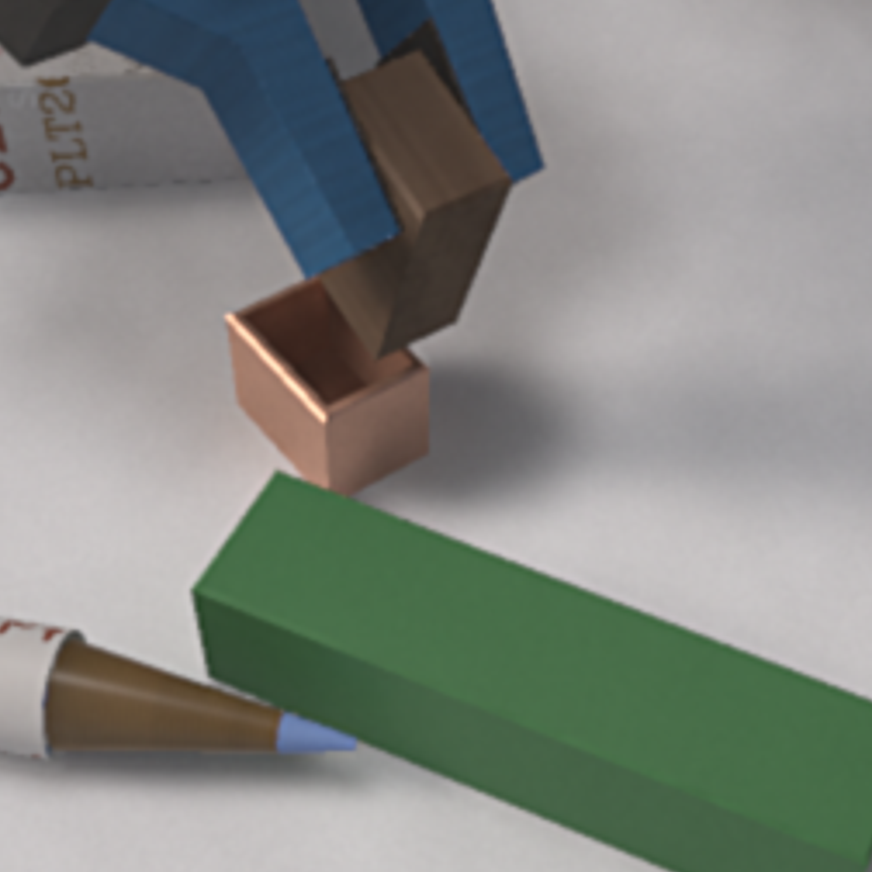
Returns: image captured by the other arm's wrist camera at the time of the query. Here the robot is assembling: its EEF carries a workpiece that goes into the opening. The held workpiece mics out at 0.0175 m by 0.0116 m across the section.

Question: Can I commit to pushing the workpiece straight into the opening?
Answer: Not yet. Swing the workpiece's back end 10° left and 15° away from the camera, pivoting on its bottom. Shift the workpiece 5.9 mm left and 3.8 mm towards the camera. Then push it straight in.
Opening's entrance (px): (326, 339)
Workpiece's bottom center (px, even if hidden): (375, 285)
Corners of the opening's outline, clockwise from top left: (241, 316), (326, 275), (413, 363), (327, 407)
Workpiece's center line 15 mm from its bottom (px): (399, 206)
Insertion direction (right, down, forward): [-0.04, 0.52, 0.85]
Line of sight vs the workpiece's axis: 35°
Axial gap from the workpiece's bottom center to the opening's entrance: 4.7 mm
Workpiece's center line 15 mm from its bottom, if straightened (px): (372, 178)
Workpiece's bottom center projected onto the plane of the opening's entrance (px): (375, 316)
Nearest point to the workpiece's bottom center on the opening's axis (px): (325, 309)
